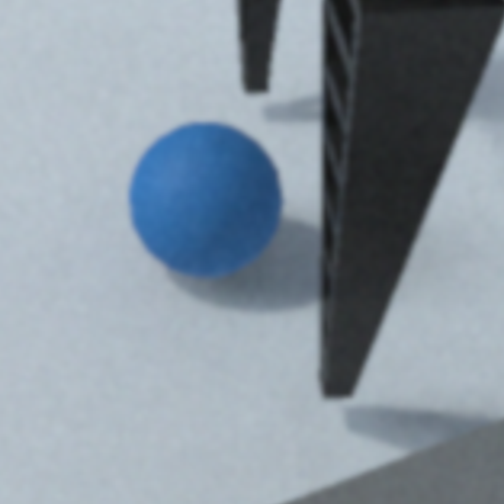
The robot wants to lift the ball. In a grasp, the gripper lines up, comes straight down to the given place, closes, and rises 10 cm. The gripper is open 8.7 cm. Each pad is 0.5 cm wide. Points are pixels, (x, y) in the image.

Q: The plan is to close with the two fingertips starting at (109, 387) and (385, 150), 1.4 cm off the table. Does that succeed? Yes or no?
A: No
